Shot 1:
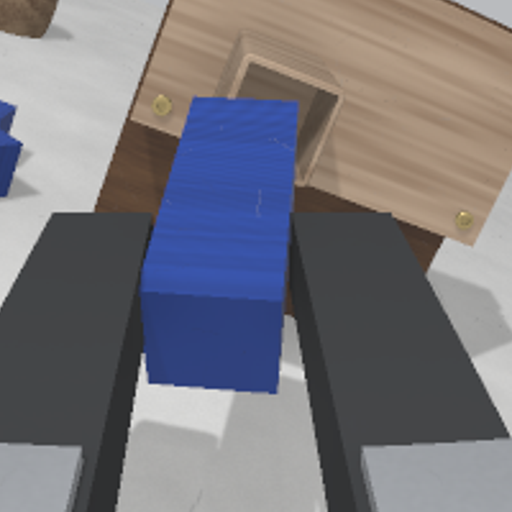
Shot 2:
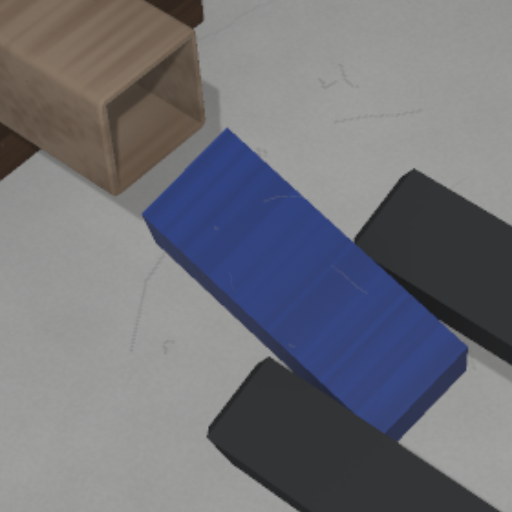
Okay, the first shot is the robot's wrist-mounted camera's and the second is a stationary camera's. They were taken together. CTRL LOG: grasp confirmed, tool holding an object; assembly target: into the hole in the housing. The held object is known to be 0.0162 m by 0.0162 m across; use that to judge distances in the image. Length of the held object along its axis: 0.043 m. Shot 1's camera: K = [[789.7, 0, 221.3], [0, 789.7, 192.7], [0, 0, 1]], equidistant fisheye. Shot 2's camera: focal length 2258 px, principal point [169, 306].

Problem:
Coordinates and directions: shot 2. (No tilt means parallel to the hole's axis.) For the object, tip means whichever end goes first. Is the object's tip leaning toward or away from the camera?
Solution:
It's leaning toward the camera.

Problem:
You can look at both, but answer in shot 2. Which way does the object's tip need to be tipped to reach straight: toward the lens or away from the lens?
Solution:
Away from the lens, by 16°.

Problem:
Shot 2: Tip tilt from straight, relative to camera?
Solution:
16° toward the camera.

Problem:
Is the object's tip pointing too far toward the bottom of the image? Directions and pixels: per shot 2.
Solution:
No

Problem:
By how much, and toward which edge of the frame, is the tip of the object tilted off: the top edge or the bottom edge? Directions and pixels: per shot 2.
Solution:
10° toward the top edge

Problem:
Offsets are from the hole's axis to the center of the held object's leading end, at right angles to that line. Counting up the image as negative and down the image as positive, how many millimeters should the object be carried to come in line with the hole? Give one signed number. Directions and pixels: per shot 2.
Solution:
-5.7 mm

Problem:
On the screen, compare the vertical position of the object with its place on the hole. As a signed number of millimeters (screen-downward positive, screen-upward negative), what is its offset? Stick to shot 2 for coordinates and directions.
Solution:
+5.7 mm

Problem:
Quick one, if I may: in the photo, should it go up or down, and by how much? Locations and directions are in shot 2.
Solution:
Up, 5.7 mm

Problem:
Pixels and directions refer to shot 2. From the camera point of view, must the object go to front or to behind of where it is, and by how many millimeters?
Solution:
To behind, 0.7 mm

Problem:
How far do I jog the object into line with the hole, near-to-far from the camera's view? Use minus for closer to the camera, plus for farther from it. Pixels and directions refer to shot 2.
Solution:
+0.7 mm

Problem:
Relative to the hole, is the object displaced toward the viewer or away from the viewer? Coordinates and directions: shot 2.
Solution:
Toward the viewer
